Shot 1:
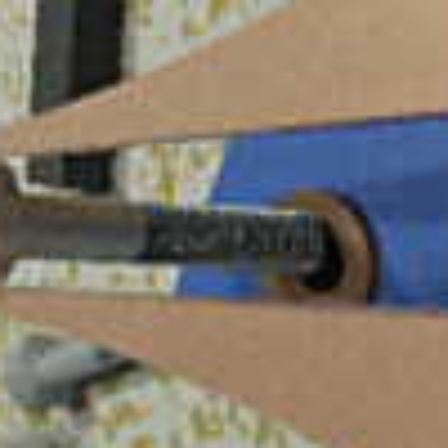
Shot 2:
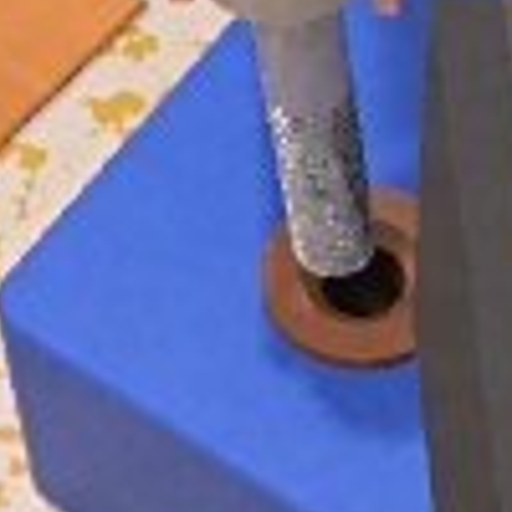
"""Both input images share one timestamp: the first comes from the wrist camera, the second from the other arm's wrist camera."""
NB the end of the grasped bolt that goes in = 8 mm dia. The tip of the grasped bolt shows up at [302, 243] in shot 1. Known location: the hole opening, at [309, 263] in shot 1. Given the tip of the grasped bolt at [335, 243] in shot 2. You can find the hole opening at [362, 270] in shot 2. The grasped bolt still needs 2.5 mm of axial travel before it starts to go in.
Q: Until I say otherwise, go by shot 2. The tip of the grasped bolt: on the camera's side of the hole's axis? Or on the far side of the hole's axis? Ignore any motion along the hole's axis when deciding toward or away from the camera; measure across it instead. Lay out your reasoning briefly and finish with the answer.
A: Shot 2: tip at [335, 243], hole at [362, 270]
Shot 1: tip at [302, 243], hole at [309, 263]
Let g be the gap along the axis, d the offset away from shot 2's camera, and s the offset to the right in shot 2
s ≈ -2.5 mm
In shot 2 it looks 2.6 mm out along the axis: 0.52 g + 0.85 d + 0.01 s = 2.6
In shot 1 it looks 0.7 mm out along the axis: 0.7 g - 0.72 d - 0.04 s = 0.7
Solving: g = 2.5 mm, d = 1.6 mm
So: far side

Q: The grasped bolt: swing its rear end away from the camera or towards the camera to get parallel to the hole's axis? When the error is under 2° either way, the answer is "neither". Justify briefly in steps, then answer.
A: If it were straight, the grasped bolt would be seen about 32° from end-on
It's seen about 31° from end-on
Its rear end leans 32 - 31 = 1° towards the camera, so its tip points away from the camera
So: neither

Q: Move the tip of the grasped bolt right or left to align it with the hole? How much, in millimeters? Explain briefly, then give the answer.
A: Tip at [335, 243], hole at [362, 270]
Gap along the axis ≈ 2.5 mm
Pushed straight in, it lands at [335, 257]
Its miss has a component of 26.9 px left
Scale that way ≈ 10.53 px/mm
Offset = 26.9 / 10.53 = 2.6 mm
So: 2.6 mm right
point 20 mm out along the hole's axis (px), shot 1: [189, 268]
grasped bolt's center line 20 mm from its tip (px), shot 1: [177, 235]
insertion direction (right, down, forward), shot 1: [0.88, 0.00, 0.47]
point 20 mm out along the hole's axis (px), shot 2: [360, 153]
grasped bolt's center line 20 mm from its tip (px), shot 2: [315, 128]
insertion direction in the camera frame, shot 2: [0.04, 0.57, 0.82]
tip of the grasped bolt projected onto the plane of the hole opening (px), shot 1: [316, 242]

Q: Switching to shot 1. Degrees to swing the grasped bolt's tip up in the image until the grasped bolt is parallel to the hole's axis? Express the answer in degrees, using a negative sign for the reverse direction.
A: 4

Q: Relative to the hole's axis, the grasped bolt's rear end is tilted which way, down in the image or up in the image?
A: up
